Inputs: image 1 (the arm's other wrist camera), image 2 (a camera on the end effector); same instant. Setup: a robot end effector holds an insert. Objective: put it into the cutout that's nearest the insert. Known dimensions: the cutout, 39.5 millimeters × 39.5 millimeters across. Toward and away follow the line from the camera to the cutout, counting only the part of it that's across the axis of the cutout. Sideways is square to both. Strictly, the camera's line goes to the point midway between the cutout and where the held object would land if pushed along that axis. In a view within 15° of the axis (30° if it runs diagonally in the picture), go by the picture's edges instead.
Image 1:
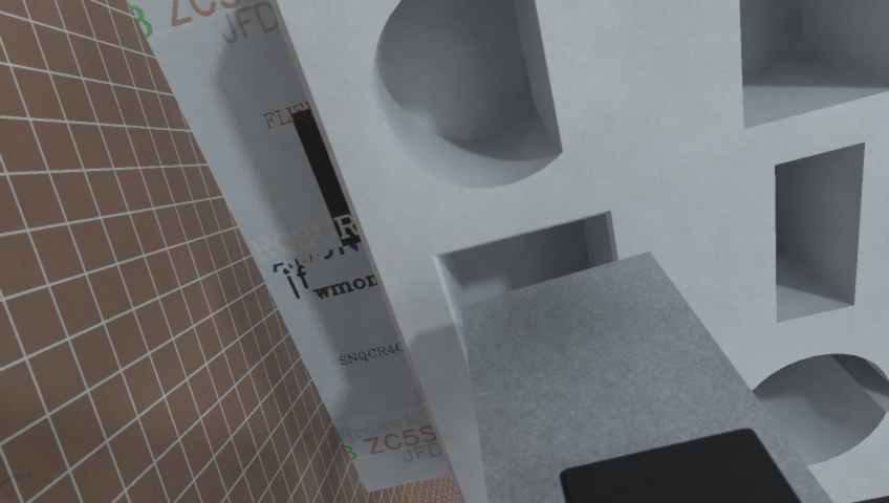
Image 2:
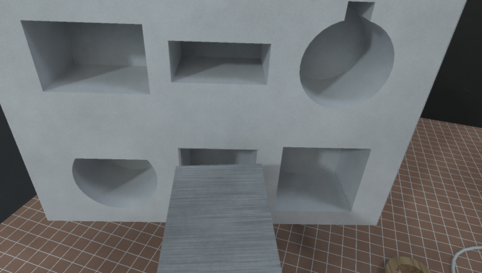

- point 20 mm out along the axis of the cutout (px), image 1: x=553, y=358
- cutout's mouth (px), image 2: x=218, y=180
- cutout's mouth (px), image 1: x=537, y=306
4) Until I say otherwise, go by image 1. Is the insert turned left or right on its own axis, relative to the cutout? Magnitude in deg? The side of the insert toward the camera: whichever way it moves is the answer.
left, 2°
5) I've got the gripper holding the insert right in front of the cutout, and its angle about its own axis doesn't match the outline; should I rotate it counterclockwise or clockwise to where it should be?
Rotate it 2° clockwise.
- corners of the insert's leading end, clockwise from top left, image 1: x=460, y=305, x=649, y=251, x=671, y=391, x=507, y=434
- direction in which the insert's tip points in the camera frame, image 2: [-0.05, -0.53, 0.85]
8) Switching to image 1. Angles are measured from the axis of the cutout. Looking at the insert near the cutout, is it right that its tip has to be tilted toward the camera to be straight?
No
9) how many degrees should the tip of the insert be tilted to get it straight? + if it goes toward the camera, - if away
-2°
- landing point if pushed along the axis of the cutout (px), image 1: x=556, y=306
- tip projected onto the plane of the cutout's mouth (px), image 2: x=220, y=173
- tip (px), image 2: x=220, y=196
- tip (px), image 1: x=572, y=351
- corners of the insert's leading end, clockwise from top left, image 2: x=176, y=166, x=261, y=163, x=258, y=223, x=183, y=225
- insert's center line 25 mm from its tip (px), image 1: x=605, y=439
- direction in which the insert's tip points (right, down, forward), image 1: [-0.04, -0.49, 0.87]
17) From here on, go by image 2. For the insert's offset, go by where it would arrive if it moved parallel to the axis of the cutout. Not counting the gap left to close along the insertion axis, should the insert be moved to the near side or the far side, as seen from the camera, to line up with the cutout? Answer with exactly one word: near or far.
far
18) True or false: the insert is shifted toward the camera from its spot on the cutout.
True
